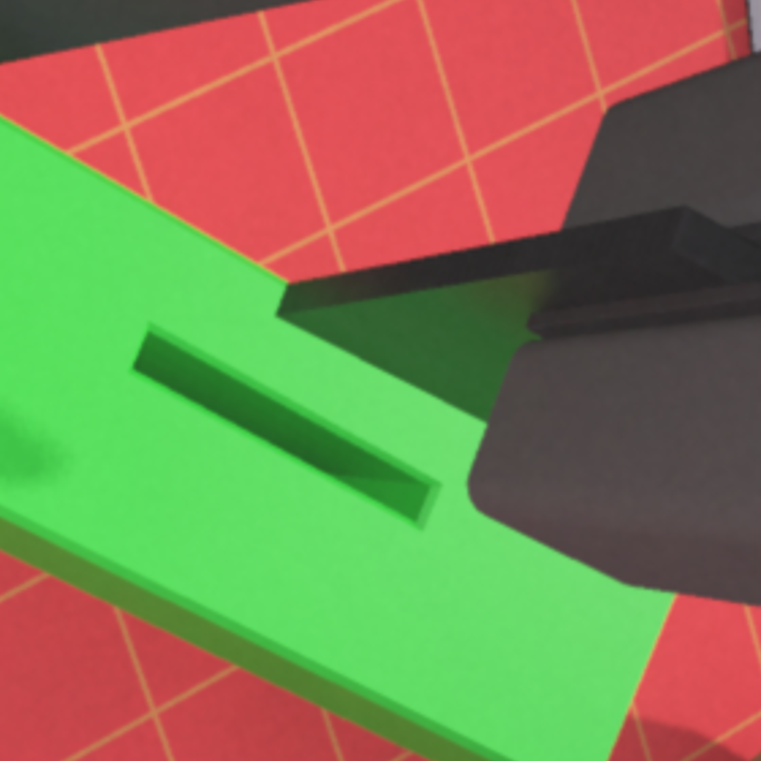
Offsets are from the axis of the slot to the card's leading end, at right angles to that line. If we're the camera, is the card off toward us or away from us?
away from us

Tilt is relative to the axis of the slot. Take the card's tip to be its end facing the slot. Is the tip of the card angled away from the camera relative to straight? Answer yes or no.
yes

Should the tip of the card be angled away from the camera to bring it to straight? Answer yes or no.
no

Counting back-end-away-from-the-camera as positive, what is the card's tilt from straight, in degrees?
-6 degrees

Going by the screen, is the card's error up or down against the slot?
The error is up on the screen.

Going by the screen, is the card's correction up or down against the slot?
The correction is down on the screen.

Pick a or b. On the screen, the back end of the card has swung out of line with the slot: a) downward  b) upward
b
